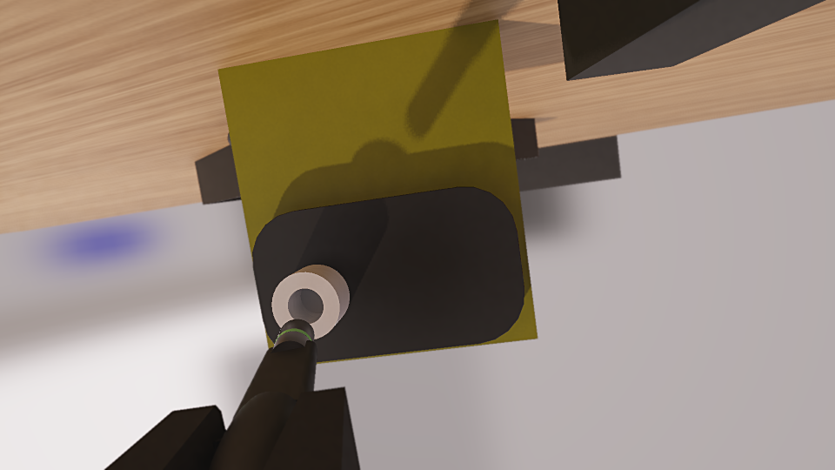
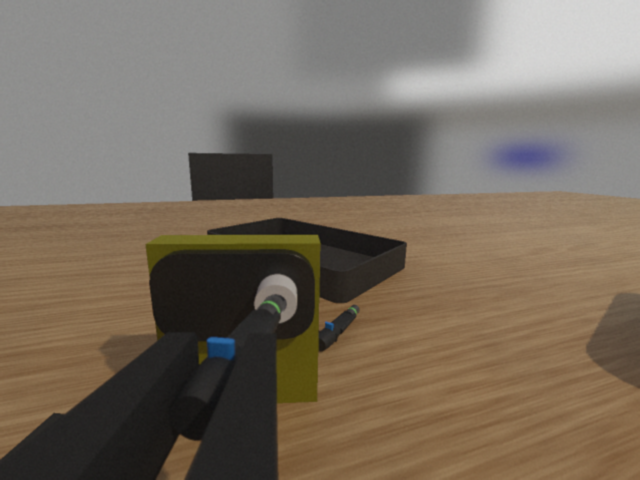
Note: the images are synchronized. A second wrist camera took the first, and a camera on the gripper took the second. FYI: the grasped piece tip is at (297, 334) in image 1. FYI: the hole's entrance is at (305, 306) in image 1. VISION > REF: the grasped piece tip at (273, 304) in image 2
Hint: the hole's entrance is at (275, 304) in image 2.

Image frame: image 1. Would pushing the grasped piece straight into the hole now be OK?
Not yet. Tilt the grasped piece's tail end 12° left and 4° toward the top of the picture, pivoting on its tip. Shift the grasped piece 1 mm left and 4 mm toward the top of the picture. Then push it straight in.
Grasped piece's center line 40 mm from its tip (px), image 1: (261, 453)
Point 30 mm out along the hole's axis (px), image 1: (247, 354)
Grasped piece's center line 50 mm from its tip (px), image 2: (195, 414)
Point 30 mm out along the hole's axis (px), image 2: (269, 356)
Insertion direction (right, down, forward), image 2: [-0.06, -0.24, 0.97]
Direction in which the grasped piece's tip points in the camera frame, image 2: [0.14, -0.14, 0.98]
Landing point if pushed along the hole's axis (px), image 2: (275, 294)
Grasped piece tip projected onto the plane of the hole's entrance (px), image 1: (309, 323)
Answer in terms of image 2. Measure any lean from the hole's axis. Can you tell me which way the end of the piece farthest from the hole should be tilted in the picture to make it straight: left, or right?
Right
